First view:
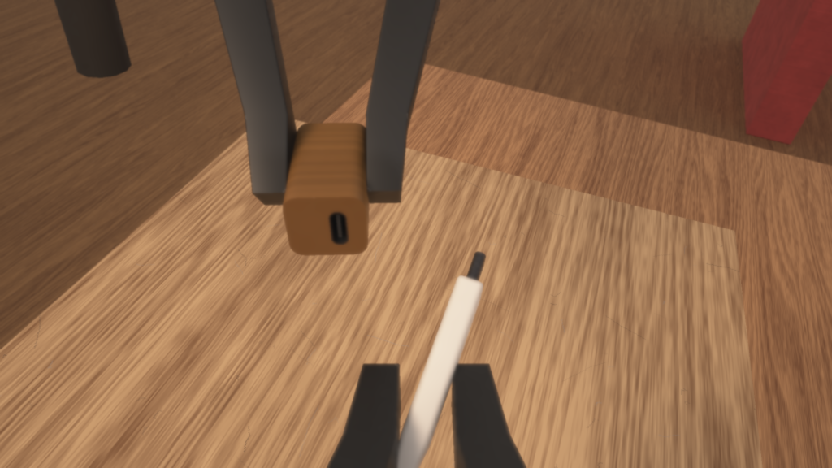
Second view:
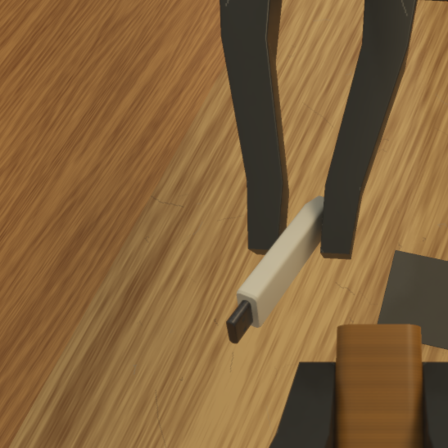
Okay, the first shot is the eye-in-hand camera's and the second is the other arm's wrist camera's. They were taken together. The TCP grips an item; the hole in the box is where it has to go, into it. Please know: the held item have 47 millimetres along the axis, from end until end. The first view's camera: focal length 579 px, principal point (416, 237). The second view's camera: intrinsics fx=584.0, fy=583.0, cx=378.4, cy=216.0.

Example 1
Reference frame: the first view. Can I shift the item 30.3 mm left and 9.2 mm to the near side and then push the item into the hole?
No. Swing the item's rear end 23.1° right and 24.4° to the near side, pivoting on its tip. Then make that move, and guide it straight in.

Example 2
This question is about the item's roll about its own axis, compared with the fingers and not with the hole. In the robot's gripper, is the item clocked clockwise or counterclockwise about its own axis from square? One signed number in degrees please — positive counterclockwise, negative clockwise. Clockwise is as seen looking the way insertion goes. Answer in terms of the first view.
1.5

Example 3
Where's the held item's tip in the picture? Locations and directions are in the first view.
(479, 258)

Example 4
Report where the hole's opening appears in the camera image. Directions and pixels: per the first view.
(338, 228)

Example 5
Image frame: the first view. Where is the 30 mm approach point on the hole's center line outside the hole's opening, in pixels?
(329, 345)

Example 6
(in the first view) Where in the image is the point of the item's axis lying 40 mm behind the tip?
(417, 436)

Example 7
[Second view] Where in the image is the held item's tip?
(231, 333)

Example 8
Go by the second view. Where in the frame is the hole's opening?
(366, 333)

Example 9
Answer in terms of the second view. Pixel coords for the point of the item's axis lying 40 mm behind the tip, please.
(312, 223)

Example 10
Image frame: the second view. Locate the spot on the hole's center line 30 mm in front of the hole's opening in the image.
(367, 204)

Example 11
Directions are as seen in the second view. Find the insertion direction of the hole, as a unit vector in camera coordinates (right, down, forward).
[0.00, 0.92, -0.40]

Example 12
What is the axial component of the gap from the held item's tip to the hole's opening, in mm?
1.8 mm

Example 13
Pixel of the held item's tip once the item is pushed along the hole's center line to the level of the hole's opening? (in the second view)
(230, 341)

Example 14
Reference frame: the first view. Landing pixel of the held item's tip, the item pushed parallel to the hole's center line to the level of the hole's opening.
(479, 252)
